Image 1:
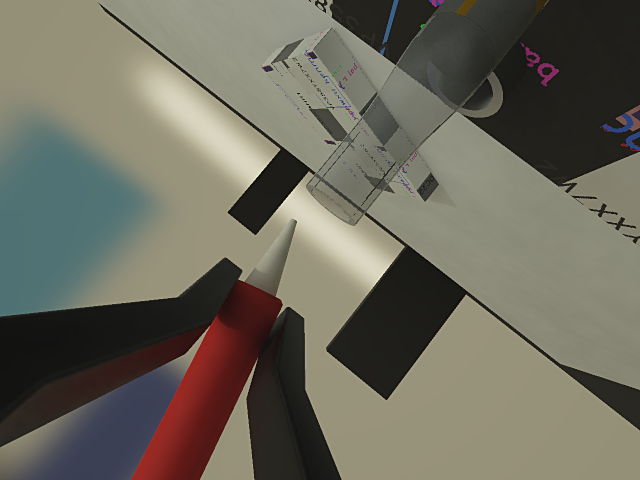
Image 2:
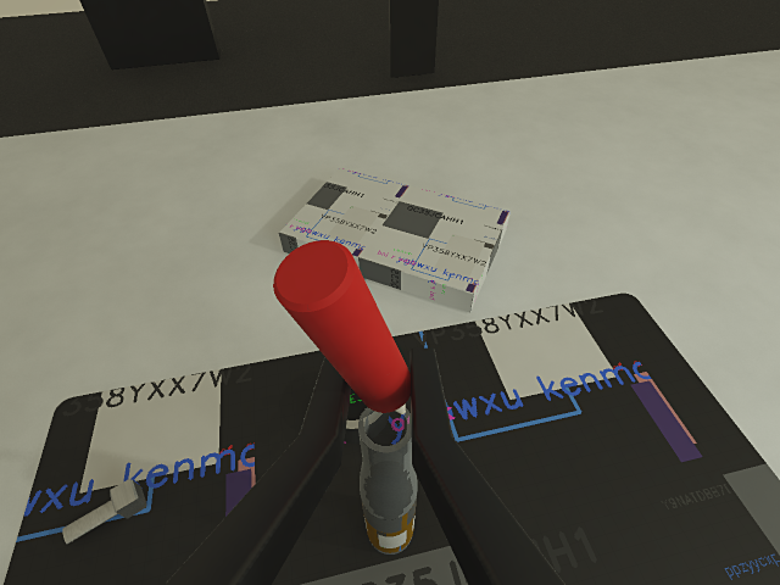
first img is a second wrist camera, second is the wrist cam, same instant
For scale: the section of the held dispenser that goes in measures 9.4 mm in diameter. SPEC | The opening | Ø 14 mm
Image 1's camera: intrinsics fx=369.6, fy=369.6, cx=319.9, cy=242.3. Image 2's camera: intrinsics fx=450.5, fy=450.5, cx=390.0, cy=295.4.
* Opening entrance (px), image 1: (330, 205)
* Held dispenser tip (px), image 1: (294, 220)
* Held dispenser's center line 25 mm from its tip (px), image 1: (253, 301)
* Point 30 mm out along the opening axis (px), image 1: (263, 287)
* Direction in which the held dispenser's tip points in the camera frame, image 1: [0.42, -0.88, 0.21]
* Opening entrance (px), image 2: (385, 425)
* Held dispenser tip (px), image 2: (402, 411)
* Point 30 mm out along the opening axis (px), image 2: (383, 377)
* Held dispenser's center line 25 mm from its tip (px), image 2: (383, 382)
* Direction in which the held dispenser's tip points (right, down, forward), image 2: [0.22, 0.52, 0.83]
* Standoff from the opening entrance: 10 mm
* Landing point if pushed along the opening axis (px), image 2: (402, 425)
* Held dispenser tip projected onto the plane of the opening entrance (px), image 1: (316, 193)
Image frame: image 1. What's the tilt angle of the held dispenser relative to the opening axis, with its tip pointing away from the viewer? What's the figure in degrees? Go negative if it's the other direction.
+8
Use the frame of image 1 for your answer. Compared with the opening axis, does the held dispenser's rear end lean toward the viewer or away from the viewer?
Toward
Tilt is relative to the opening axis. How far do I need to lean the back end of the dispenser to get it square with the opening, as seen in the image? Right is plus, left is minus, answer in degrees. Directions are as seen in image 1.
-13°
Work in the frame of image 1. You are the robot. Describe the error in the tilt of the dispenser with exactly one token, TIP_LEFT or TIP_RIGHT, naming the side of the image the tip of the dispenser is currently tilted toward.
TIP_LEFT
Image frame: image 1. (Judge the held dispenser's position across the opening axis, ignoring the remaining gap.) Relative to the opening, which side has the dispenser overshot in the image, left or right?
Left
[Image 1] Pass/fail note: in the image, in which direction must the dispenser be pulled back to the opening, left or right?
Right
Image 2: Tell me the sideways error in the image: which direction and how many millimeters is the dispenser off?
Right, 5 mm
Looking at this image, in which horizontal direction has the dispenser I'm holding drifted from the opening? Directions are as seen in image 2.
To the right.
